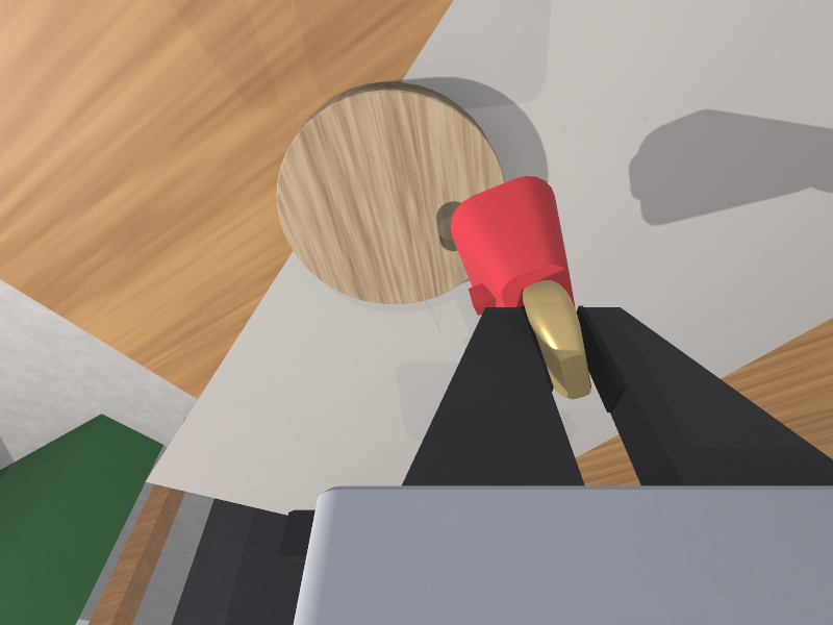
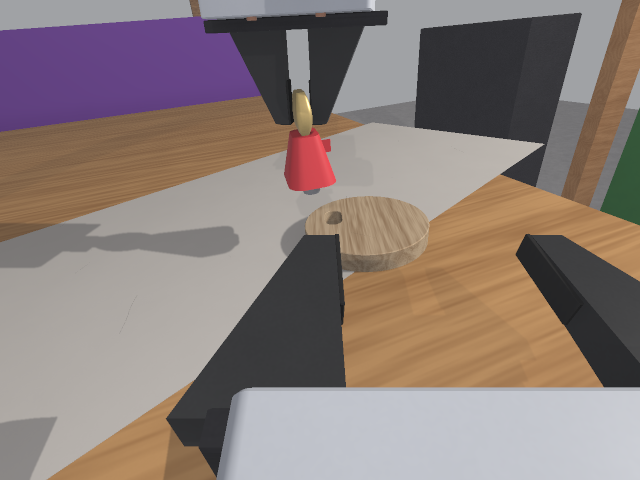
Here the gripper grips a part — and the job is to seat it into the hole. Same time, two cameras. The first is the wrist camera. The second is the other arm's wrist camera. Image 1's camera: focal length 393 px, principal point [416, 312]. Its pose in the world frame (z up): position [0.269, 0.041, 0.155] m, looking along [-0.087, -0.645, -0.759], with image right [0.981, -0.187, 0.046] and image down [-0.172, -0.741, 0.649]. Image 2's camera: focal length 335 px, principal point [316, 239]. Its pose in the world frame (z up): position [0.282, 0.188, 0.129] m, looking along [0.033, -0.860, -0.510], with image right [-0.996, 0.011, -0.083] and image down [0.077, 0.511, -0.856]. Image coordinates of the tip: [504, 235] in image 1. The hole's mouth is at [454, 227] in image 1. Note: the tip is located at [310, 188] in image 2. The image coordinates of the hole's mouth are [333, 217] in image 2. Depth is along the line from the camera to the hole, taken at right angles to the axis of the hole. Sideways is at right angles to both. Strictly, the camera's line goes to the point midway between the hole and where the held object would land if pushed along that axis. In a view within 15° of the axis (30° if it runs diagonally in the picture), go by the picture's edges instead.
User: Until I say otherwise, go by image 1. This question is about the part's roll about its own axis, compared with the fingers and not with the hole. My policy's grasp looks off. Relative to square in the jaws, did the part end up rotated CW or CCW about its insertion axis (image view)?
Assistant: CCW

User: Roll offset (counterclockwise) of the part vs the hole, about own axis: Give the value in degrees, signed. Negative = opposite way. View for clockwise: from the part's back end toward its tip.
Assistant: +12

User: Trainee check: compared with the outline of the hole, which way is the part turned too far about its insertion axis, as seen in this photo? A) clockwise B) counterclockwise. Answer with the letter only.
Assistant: B

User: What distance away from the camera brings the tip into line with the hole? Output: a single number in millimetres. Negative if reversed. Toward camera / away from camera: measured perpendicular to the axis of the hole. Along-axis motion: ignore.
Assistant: +7

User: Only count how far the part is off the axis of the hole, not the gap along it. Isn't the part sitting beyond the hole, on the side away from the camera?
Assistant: No

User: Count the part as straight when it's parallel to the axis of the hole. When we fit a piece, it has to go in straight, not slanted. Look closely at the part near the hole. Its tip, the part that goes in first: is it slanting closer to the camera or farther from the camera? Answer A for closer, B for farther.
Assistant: B

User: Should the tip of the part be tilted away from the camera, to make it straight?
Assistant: No

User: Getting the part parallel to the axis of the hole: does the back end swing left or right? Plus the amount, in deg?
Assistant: 1° left
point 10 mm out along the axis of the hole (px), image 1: [457, 240]
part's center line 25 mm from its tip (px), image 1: [525, 277]
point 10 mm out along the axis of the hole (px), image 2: [332, 205]
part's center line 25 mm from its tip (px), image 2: [306, 153]
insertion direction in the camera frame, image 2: [0.08, 0.86, 0.51]
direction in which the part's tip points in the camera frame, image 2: [0.10, 0.84, 0.54]
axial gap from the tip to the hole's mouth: 29 mm
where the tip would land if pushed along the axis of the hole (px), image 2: [314, 224]
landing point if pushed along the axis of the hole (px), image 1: [488, 198]

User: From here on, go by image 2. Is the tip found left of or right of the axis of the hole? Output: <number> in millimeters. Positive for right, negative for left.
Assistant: -15
